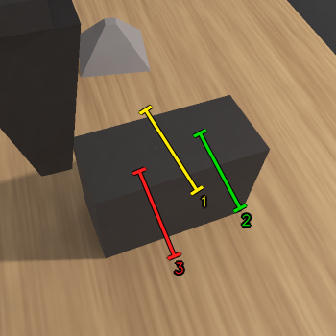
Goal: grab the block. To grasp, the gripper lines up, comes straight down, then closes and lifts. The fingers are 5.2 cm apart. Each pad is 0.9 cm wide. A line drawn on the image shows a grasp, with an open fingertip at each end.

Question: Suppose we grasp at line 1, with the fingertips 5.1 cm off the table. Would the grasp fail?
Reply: No.
